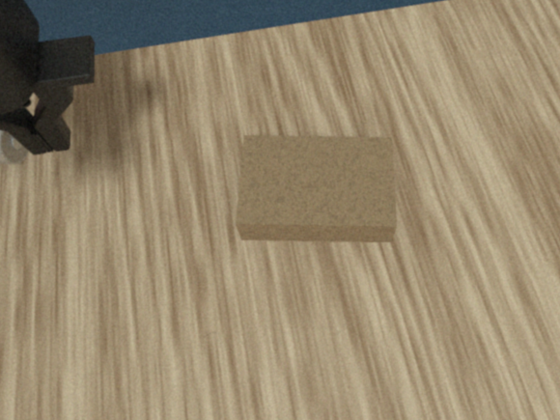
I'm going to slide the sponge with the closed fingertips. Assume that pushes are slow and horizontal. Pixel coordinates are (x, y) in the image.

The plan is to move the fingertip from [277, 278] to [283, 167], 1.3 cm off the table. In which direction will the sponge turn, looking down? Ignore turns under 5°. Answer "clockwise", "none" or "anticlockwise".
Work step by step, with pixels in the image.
In the image, it goes mostly up.
The center of mass is at [317, 188].
The push's line passes left of the center of mass.
Pushing up, left of the center of mass, turns it clockwise.
Answer: clockwise
